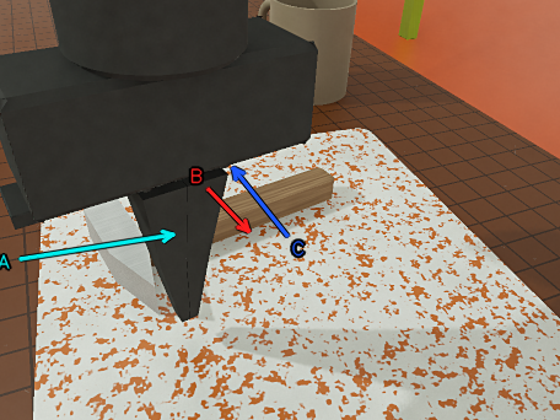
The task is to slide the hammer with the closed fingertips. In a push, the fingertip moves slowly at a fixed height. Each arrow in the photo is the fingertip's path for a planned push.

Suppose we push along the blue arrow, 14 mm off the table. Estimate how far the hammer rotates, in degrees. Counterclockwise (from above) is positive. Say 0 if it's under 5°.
33
